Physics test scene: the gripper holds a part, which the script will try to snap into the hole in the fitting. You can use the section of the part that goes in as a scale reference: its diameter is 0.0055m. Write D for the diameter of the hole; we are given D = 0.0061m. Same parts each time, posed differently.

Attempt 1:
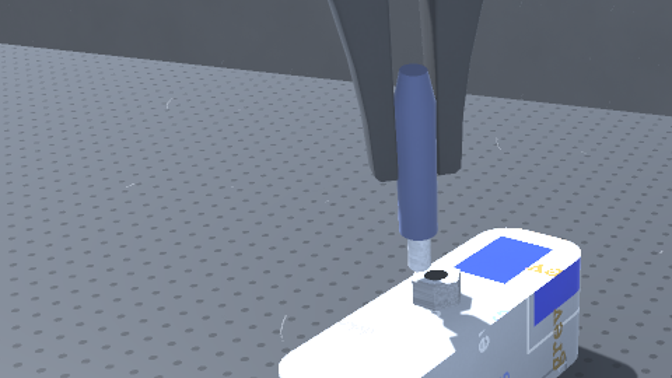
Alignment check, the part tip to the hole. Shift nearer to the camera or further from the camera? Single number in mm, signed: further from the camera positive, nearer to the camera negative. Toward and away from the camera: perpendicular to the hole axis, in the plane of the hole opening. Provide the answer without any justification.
1.5
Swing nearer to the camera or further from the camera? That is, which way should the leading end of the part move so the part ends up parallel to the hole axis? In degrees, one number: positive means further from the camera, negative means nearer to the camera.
-10

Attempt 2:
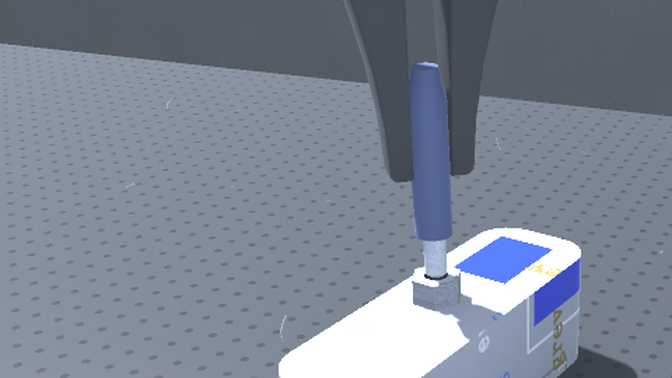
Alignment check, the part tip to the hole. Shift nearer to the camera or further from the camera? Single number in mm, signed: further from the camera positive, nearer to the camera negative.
0.0
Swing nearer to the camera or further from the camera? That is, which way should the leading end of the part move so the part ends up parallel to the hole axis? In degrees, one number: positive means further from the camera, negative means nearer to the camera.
0

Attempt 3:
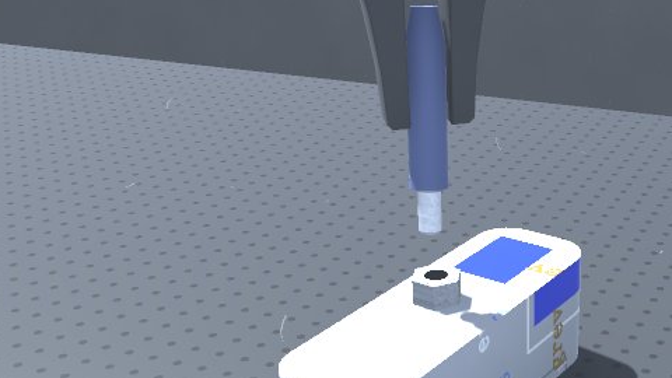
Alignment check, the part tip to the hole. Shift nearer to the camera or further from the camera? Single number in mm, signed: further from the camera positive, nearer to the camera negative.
1.6
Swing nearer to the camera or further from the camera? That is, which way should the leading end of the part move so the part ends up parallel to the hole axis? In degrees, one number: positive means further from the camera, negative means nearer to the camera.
9

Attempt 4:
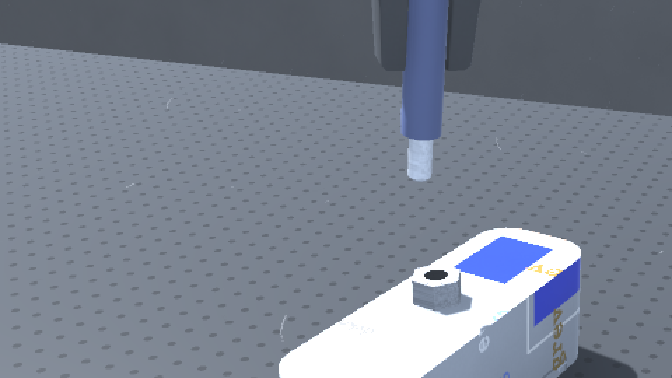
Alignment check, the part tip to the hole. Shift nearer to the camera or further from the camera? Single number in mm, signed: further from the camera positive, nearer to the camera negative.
1.6
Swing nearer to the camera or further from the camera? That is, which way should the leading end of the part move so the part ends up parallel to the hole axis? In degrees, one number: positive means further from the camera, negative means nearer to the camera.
-3

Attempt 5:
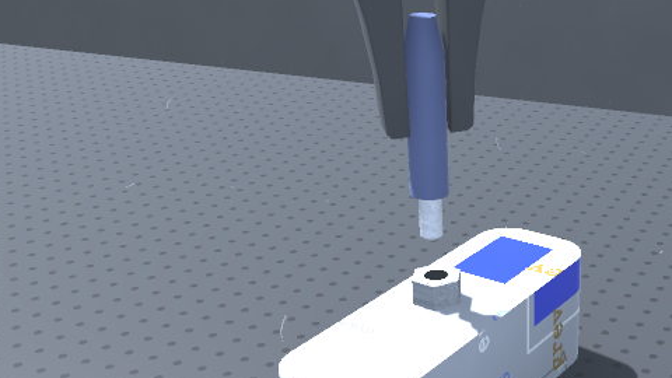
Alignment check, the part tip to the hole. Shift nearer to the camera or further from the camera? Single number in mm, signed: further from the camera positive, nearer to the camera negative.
1.5
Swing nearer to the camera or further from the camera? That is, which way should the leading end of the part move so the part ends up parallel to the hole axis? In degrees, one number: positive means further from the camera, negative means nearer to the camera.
2

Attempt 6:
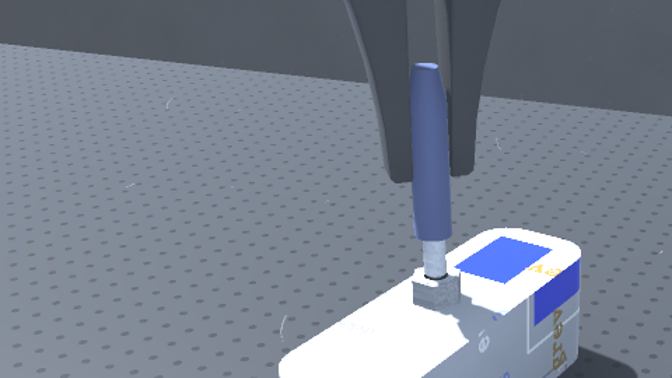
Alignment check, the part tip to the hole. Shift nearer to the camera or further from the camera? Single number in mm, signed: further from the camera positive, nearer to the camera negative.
0.2
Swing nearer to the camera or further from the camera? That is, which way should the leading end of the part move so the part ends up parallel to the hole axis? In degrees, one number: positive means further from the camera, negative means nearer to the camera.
0

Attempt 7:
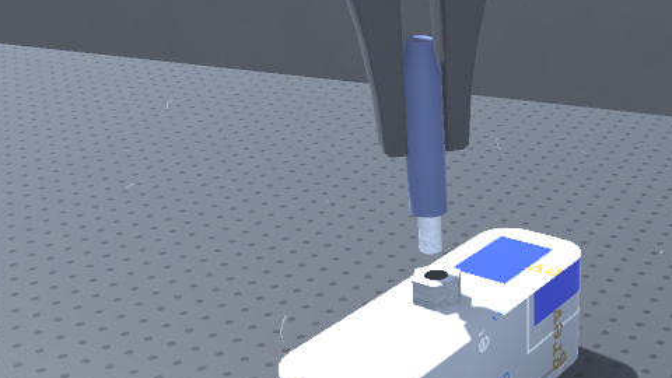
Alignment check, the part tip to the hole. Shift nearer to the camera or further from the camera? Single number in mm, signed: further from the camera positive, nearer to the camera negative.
-1.1
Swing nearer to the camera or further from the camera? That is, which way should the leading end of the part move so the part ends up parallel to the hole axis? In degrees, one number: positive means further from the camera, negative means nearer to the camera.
0

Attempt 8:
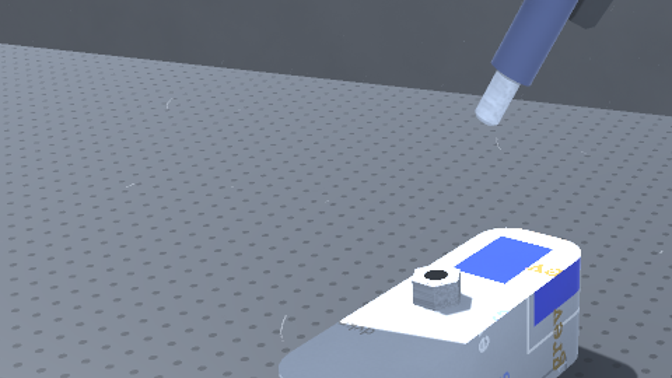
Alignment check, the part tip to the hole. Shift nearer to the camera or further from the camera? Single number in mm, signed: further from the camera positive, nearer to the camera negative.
19.7
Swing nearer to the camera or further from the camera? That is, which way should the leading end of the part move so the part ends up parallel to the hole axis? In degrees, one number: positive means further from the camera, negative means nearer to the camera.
0
